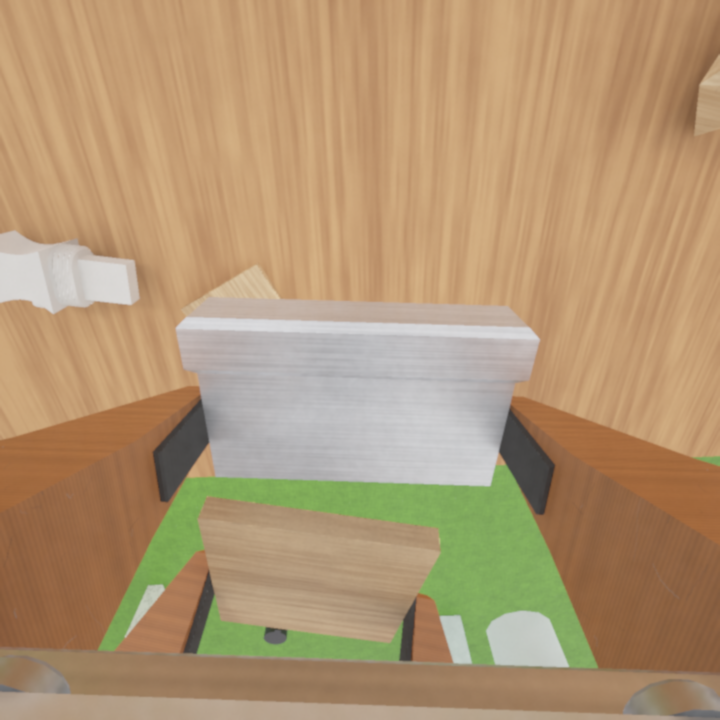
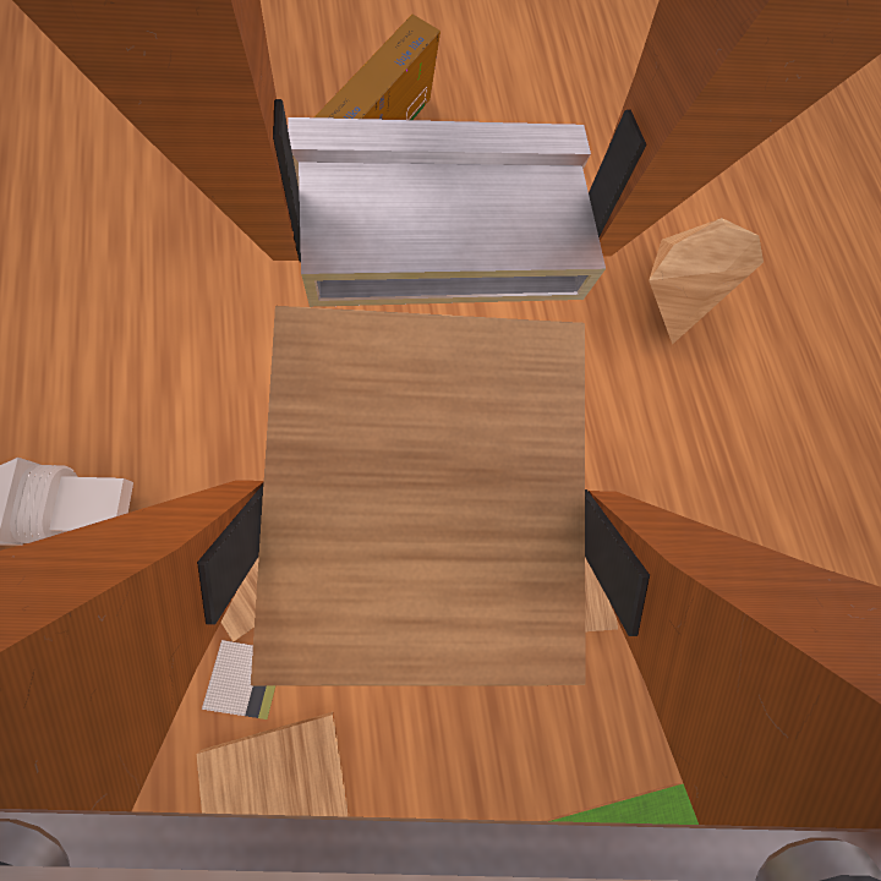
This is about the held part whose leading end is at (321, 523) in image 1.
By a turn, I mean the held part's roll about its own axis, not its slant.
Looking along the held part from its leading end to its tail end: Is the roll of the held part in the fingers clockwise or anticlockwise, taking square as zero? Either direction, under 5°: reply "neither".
neither
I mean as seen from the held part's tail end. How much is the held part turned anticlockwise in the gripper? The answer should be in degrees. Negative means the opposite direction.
-4
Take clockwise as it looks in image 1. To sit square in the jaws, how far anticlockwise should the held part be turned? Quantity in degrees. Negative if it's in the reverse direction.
-4
